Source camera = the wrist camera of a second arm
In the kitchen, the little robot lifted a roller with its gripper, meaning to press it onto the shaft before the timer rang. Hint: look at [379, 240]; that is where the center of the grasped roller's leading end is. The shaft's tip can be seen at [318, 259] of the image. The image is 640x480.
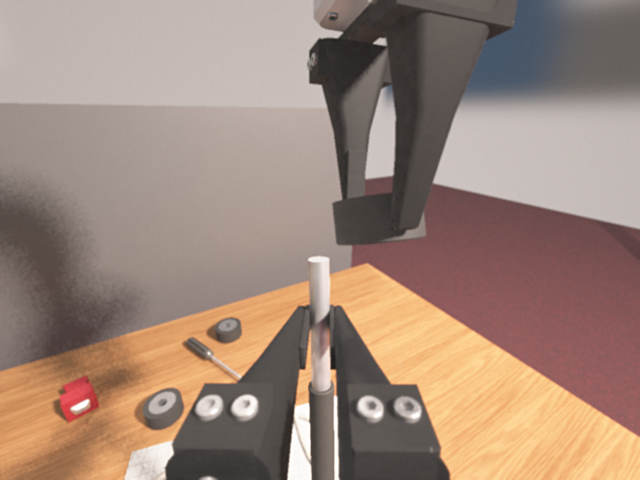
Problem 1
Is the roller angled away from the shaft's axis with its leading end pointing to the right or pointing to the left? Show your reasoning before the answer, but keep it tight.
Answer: Leading end at [379, 240]
20 mm back along its center line: [375, 201]
If it were straight, that would be at [380, 200]
The difference has a component of 4.2 px to the left
At about 2.03 px/mm, that's 4.2 / 2.03 = 2.1 mm
Its tail end leans asin(2.1 / 20) = 6° that way, so its leading end points to the right
So: right

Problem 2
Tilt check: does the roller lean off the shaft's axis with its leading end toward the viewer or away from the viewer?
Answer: toward

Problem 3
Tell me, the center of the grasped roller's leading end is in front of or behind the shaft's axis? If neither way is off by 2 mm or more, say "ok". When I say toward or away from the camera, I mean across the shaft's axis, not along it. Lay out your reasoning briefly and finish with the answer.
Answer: Leading end at [379, 240], shaft at [318, 259]
Gap along the axis ≈ 5.6 mm
Pushed straight on, it lands at [379, 251]
Its miss has a component of 8.6 px away from the viewer
Scale that way ≈ 0.52 px/mm
Offset = 8.6 / 0.52 = 16.5 mm
So: behind

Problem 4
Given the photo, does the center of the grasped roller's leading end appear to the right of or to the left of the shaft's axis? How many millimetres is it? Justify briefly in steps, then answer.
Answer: Leading end at [379, 240], shaft at [318, 259]
Gap along the axis ≈ 5.6 mm
Pushed straight on, it lands at [379, 251]
Its miss has a component of 60.8 px to the right
Scale that way ≈ 2.05 px/mm
Offset = 60.8 / 2.05 = 29.7 mm
So: right, 29.7 mm
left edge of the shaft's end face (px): [308, 259]
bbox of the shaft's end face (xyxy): [308, 256, 328, 262]
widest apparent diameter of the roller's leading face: 89 px
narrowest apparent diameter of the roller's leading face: 5 px
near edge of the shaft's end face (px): [317, 262]
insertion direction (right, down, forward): [0.02, 0.98, 0.20]
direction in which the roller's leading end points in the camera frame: [0.11, 0.99, 0.04]
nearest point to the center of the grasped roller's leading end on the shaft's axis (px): [318, 247]
